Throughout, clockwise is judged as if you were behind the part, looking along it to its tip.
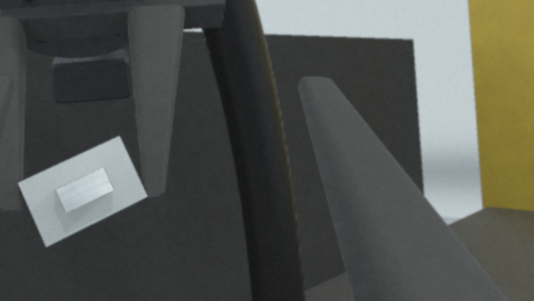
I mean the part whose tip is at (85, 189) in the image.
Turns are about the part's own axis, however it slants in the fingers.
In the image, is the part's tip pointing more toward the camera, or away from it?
Toward

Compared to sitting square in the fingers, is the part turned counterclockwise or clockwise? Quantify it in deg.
20.3° clockwise
